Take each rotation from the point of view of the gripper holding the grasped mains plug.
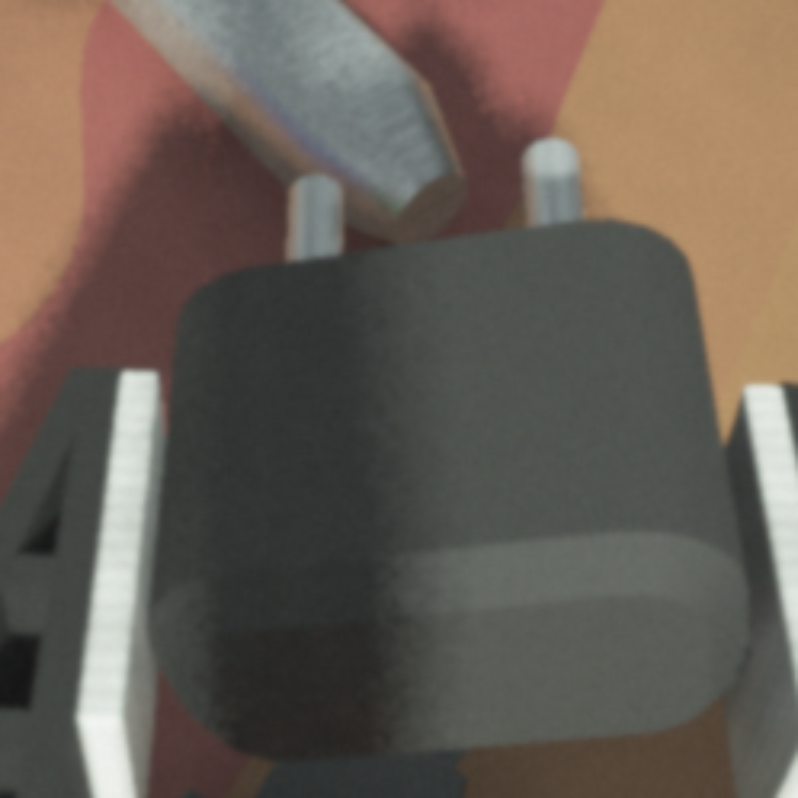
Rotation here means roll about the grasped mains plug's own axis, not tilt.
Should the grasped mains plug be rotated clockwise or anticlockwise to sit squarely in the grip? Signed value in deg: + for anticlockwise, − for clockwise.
-13
